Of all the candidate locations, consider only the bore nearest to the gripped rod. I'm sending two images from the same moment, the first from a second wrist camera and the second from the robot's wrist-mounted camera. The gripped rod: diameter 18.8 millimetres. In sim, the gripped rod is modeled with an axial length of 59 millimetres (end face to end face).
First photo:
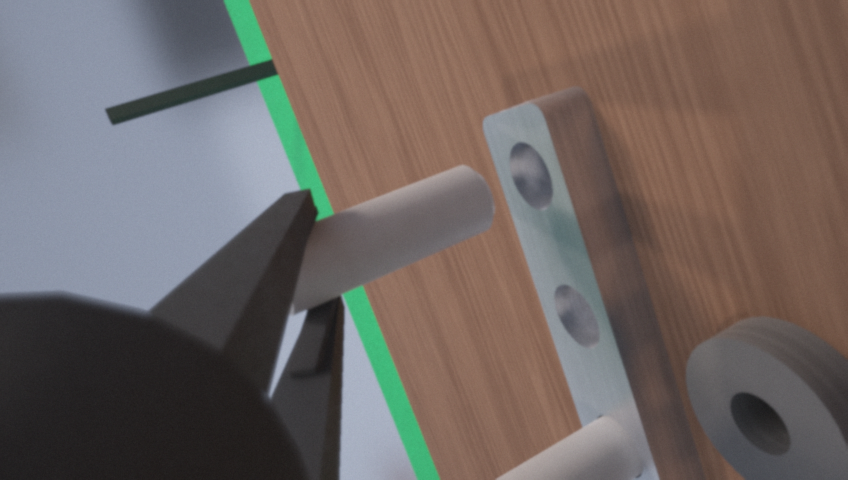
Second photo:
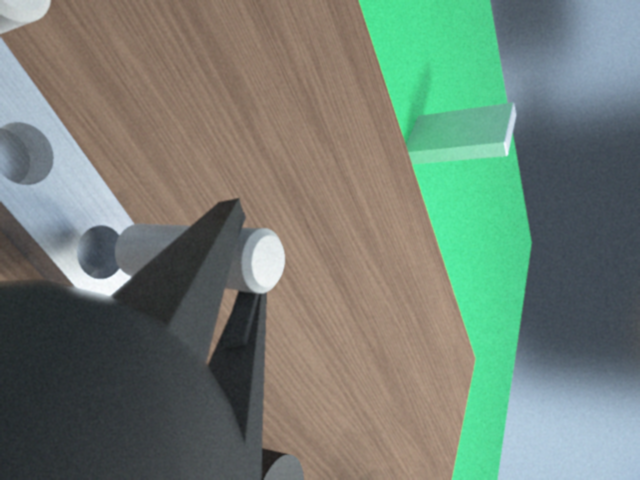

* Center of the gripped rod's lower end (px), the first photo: (478, 196)
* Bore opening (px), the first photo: (530, 176)
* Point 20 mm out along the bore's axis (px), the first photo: (468, 202)
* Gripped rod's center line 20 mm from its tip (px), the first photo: (414, 222)
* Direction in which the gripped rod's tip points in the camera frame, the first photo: [0.85, -0.36, 0.39]
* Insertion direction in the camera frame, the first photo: [0.87, -0.37, 0.33]
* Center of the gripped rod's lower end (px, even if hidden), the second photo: (135, 250)
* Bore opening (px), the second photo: (101, 252)
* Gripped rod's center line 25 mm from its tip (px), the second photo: (185, 254)
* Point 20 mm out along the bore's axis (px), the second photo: (139, 252)
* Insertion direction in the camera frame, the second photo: [-0.87, 0.01, 0.50]
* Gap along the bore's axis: 0.016 m
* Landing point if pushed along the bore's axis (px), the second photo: (104, 250)
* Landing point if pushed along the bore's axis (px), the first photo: (527, 175)
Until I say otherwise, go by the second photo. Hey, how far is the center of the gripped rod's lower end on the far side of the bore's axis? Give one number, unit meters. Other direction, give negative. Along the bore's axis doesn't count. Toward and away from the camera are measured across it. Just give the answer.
0.001
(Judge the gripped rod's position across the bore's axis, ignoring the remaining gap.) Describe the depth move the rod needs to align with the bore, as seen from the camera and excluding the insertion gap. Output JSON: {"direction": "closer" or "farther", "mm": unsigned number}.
{"direction": "closer", "mm": 1}
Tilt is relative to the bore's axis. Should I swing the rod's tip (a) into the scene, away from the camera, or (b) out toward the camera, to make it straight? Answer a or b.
b
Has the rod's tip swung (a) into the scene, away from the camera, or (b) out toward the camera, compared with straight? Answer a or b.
a
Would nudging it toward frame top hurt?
Yes
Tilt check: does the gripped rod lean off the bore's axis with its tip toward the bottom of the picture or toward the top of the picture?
Up
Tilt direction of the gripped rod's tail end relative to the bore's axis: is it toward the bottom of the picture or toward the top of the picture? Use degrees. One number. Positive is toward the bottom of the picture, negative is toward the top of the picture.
3
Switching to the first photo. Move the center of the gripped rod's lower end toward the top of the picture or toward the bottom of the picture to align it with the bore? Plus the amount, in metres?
0.000 m
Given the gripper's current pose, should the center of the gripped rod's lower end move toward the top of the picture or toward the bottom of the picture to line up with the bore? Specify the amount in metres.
0.000 m
